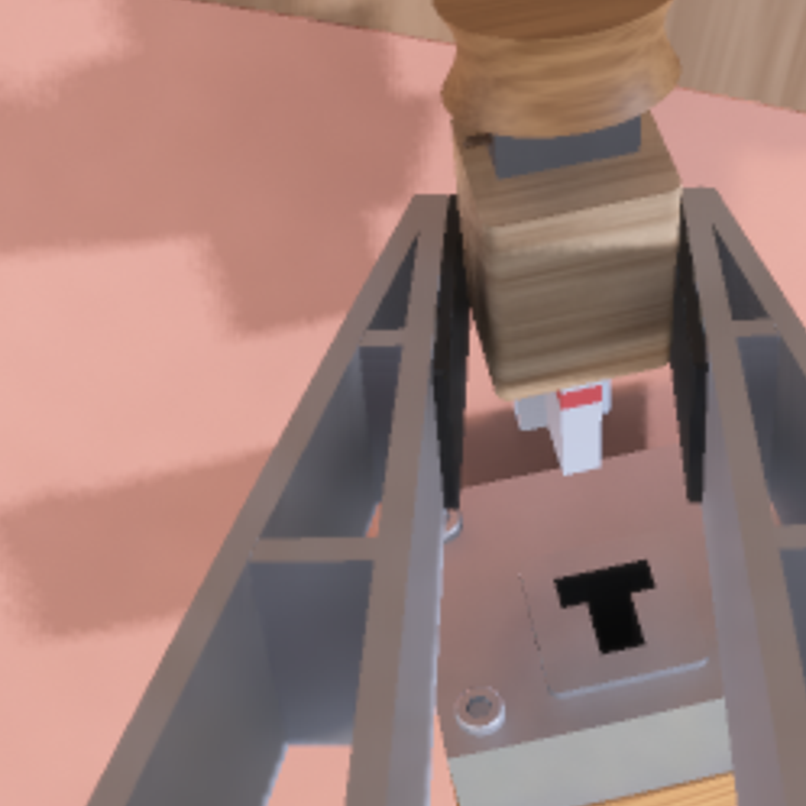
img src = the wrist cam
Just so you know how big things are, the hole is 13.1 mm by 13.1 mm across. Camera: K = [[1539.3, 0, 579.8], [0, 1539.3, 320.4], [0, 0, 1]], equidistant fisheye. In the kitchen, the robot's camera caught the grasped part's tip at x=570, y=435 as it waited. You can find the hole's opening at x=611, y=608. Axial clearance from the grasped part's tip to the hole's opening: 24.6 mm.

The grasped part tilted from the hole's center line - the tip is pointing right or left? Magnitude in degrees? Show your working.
Tip at x=570, y=435
50 mm back along its center line: x=563, y=144
If it were straight, that would be at x=545, y=134
The difference has a component of 16.9 px right
At about 9.97 px/mm, that's 16.9 / 9.97 = 1.7 mm
Its back end leans asin(1.7 / 50) = 2° that way, so its tip points left
Answer: left, 2 deg

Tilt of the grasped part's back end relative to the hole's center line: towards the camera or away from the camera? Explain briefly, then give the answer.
Tip at x=570, y=435
50 mm back along its center line: x=563, y=144
If it were straight, that would be at x=545, y=134
The difference has a component of 11.0 px towards the camera
At about 6.61 px/mm, that's 11.0 / 6.61 = 1.7 mm
Its back end leans asin(1.7 / 50) = 2° that way, so its tip points away from the camera
Answer: towards

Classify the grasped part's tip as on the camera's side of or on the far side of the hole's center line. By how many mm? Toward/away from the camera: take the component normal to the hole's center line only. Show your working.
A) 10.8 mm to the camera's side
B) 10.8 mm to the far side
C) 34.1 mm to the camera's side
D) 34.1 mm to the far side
Tip at x=570, y=435, hole at x=611, y=608
Gap along the axis ≈ 24.6 mm
Pushed straight in, it lands at x=578, y=543
Its miss has a component of 67.0 px away from the camera
Scale that way ≈ 6.23 px/mm
Offset = 67.0 / 6.23 = 10.8 mm
Answer: B

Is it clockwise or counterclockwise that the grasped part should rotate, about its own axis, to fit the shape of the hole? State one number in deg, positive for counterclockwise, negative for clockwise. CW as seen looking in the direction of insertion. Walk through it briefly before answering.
Across its tip, its midline runs from x=526, y=445 to x=613, y=426
Matched to the hole, that would run from x=526, y=444 to x=613, y=427
So it's rolled about 2° counterclockwise
Answer: -2
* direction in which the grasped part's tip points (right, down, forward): [0.01, 0.64, 0.77]
